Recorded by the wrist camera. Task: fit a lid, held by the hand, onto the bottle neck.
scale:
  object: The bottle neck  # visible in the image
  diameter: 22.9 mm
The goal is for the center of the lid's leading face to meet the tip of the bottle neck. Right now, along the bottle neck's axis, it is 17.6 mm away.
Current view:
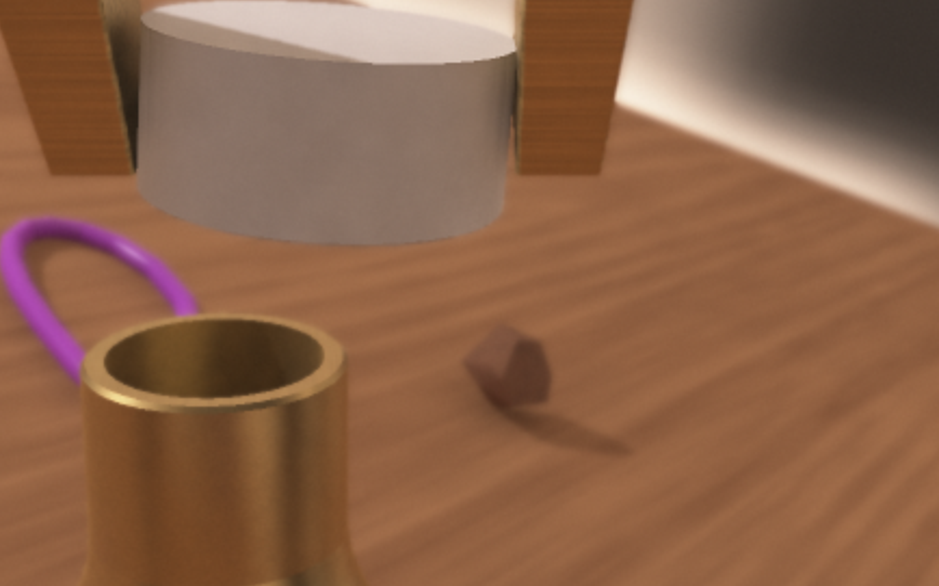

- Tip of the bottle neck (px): (215, 356)
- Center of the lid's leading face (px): (321, 195)
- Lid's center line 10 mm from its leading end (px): (329, 65)
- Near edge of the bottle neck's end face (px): (211, 406)
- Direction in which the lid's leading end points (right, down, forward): [-0.08, 0.96, 0.28]
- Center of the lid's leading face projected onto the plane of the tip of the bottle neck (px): (322, 409)
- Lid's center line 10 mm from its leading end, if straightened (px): (321, 65)

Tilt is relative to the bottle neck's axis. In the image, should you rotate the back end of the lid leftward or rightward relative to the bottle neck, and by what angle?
Leftward, 4°

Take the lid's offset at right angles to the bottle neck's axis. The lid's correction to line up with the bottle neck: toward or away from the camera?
Away

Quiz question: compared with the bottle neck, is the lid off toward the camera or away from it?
Toward it
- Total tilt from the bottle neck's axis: 4°
